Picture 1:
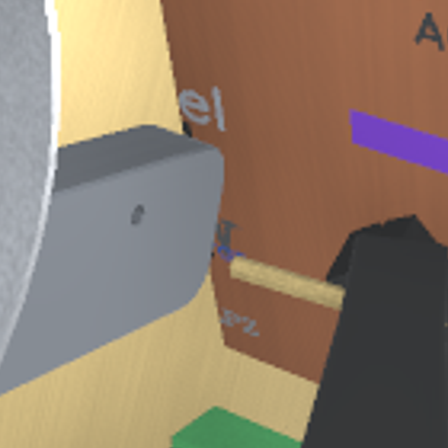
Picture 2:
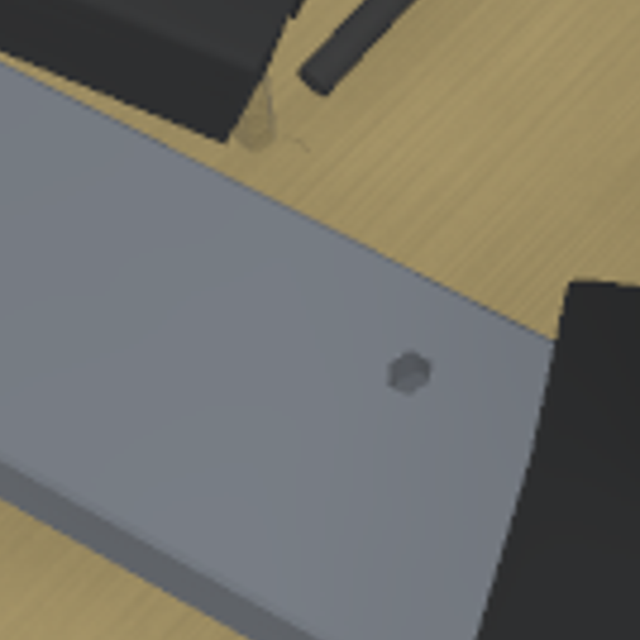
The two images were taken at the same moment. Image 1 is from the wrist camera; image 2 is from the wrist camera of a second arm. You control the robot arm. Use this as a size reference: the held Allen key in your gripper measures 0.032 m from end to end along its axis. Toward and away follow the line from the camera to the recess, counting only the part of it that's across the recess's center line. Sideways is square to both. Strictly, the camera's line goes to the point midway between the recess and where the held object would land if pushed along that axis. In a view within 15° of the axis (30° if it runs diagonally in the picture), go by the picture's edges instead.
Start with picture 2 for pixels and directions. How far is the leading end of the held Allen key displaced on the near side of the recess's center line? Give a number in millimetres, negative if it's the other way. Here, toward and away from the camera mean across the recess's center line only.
-11
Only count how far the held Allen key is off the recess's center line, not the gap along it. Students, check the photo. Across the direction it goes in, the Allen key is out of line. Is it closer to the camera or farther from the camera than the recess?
Farther
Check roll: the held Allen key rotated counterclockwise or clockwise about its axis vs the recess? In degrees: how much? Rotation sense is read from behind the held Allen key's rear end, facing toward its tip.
Hard to tell from this view: somewhere between 14° clockwise and 19° counterclockwise. A closer look or another angle would help.
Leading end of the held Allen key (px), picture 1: [233, 265]
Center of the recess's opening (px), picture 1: [138, 215]
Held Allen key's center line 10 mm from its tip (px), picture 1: [297, 285]
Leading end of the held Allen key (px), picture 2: [255, 135]
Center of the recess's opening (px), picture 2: [408, 371]
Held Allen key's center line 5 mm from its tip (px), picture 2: [251, 106]
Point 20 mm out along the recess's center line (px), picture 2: [366, 256]
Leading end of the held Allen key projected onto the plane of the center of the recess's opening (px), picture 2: [315, 283]
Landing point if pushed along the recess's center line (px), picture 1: [97, 212]
